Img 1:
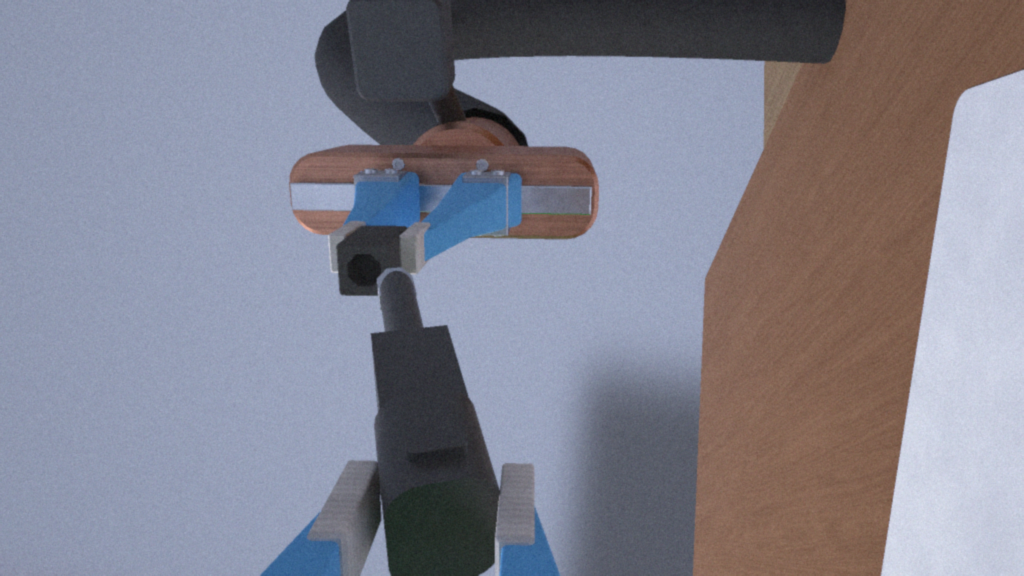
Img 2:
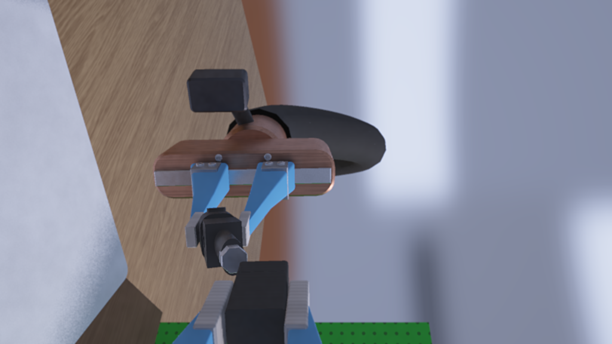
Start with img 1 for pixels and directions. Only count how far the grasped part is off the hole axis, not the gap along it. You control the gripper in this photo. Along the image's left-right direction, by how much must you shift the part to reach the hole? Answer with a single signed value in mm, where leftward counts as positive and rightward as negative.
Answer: +10.3 mm
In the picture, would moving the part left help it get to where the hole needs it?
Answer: Yes
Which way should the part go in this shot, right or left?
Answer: It should go left.
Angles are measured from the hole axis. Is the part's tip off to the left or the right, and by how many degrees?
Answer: The left, 16°
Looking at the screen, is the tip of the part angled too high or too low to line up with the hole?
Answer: Too high
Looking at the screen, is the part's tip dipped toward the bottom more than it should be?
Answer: No
